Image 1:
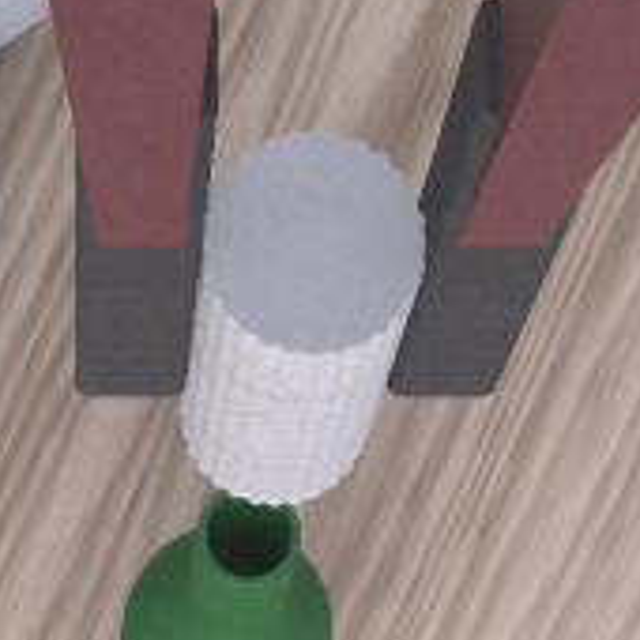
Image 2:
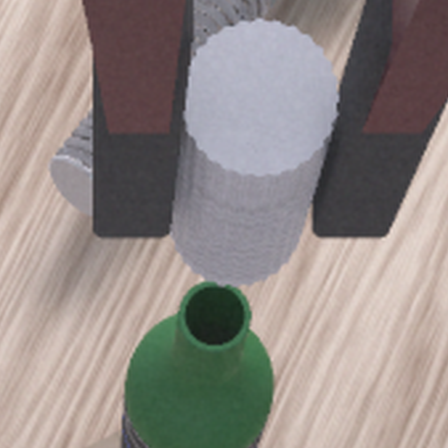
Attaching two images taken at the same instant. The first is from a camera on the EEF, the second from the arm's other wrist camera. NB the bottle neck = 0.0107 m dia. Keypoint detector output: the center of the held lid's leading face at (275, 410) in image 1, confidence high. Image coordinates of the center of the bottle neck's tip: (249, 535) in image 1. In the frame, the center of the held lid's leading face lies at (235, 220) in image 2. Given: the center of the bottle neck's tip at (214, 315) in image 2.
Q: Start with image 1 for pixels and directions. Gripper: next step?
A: It's lined up and straight, so guide it straight on.
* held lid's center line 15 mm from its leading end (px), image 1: (294, 329)
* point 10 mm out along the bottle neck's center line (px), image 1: (257, 496)
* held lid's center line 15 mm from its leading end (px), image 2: (247, 161)
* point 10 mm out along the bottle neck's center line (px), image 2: (220, 287)
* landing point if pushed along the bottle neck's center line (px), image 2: (215, 313)
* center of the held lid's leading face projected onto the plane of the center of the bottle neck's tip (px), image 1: (247, 538)
